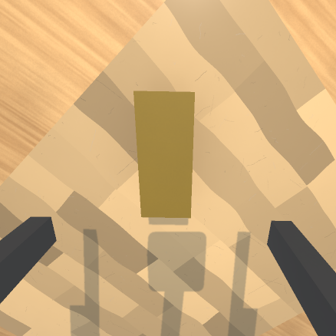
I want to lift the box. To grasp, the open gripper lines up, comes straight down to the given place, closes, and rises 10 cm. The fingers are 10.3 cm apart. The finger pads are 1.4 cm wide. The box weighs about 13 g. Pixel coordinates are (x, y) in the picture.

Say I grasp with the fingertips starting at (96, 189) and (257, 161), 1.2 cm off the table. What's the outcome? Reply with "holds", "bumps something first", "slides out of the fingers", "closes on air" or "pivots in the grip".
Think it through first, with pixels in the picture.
Way in: clear.
The fingers overlap it by 1.5 cm from their tips.
Width at the pads: 3.0 cm
Once gripped, the pads press on it about 5° from head-on.
Weight: about 13 g
Center of mass: (167, 153), 1.6 cm horizontally from the middle of where it's gripped
The pads can hold that.
Answer: holds
